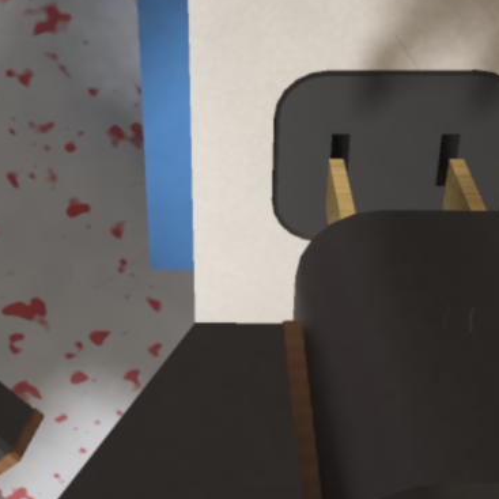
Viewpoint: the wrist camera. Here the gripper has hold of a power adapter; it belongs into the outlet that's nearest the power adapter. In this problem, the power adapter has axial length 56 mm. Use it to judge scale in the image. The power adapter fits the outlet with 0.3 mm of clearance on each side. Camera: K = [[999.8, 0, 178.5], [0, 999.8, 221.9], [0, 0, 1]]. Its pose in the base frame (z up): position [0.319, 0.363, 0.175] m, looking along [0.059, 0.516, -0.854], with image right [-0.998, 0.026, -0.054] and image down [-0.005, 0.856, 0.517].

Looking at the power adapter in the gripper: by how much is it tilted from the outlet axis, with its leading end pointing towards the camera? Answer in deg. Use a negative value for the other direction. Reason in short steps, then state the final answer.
If it were straight, the power adapter would be seen about 30° from end-on
It's seen about 30° from end-on
Its rear end leans 30 - 30 = 0°
Final answer: 0

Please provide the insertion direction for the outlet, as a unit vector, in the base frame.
[0.00, 0.00, -1.00]

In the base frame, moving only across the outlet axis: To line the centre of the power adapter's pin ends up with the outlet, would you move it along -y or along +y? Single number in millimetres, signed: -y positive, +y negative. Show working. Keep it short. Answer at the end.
Move right ≈ 0.7 mm, along [-0.95, -0.31, 0.00]
Move farther from the camera ≈ 3.0 mm, along [-0.31, 0.95, 0.00]
y: 0.7 × -0.31 + 3.0 × 0.95 = 2.6 mm
Final answer: -2.6

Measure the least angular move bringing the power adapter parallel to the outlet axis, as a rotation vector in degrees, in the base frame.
[0, 1, 0]

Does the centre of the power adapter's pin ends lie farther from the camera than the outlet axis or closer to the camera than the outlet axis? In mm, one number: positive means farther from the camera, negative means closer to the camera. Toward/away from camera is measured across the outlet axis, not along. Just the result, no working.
-3.0

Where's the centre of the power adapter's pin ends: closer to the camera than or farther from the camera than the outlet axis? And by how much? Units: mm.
3.0 mm closer

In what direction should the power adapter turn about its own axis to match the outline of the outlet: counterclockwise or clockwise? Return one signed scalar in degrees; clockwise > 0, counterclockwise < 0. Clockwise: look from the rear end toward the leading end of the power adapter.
0

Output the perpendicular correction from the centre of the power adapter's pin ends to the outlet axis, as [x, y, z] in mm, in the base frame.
[-1.6, 2.7, 0.0]

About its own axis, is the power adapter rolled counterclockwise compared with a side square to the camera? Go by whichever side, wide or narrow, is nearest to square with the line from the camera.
no

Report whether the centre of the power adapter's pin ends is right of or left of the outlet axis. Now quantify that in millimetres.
0.7 mm left
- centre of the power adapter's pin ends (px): (392, 183)
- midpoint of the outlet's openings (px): (393, 160)
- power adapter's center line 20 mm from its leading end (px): (425, 289)
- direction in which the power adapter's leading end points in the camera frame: [0.04, -0.52, 0.85]
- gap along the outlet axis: 10.5 mm
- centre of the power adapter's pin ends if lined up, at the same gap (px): (405, 204)
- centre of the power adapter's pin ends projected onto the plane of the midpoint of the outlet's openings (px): (381, 140)
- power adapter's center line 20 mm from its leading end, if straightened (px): (421, 289)
